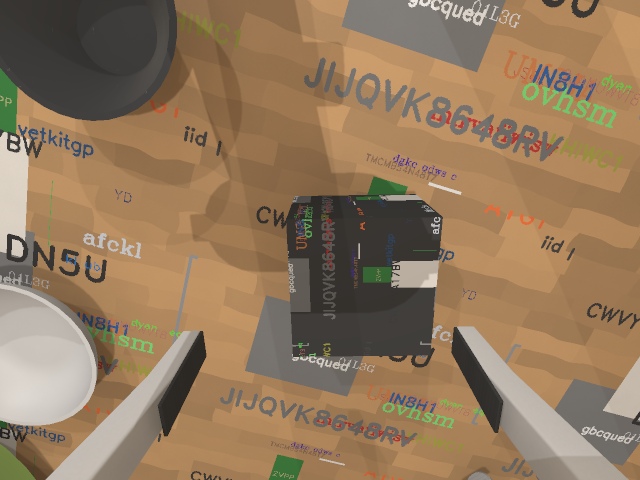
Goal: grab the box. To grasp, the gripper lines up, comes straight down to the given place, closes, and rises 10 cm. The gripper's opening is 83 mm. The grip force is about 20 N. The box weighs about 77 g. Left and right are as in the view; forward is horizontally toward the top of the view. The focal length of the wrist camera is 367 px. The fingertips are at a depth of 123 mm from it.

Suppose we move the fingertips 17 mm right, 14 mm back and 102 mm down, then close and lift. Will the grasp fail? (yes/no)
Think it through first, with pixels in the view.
Open fingertips: (286, 265) and (422, 262)
Their height above the table: 14 mm
Way in: clear.
The fingers overlap it by 39 mm from their tips.
Width at the pads: 73 mm
Once gripped, the pads press on it head-on.
Weight: about 77 g
Center of mass: (358, 270), 1 mm horizontally from the middle of where it's gripped
The pads can hold that.
Answer: no

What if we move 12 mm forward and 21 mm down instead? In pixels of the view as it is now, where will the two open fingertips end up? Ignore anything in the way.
(218, 283) and (437, 280)

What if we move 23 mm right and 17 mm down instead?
(278, 317) and (498, 314)

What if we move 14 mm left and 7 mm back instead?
(167, 361) and (409, 358)

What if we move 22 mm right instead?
(269, 343) and (518, 340)

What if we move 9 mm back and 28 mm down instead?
(227, 323) and (427, 319)

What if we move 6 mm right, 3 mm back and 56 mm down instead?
(254, 280) and (426, 277)

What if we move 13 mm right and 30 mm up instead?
(217, 412) and (540, 408)

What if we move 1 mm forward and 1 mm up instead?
(204, 343) and (453, 339)
